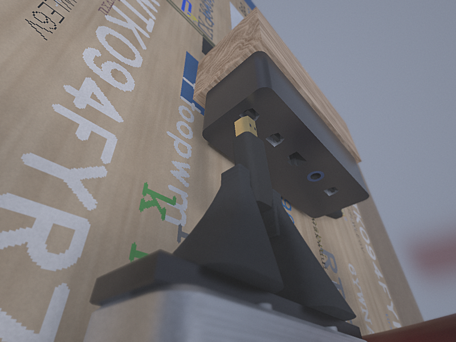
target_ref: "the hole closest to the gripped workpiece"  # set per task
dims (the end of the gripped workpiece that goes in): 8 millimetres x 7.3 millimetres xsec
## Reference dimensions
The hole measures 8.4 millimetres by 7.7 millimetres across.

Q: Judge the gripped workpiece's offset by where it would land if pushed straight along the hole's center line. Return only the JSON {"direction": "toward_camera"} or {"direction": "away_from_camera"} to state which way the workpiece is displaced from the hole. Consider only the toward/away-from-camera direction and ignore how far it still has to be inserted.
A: {"direction": "toward_camera"}

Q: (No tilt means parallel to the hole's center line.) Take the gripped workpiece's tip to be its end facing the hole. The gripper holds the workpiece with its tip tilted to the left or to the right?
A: The tip is tilted to the left.

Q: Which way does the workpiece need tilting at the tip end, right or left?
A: Right

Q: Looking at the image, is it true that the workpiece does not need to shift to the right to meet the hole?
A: No

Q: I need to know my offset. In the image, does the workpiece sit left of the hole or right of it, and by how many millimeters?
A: Left of it, 2.6 mm

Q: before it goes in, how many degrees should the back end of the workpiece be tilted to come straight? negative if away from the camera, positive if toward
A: +8°

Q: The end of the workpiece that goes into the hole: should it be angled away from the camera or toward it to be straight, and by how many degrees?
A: Away from the camera, 8°

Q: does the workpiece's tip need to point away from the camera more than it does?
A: yes
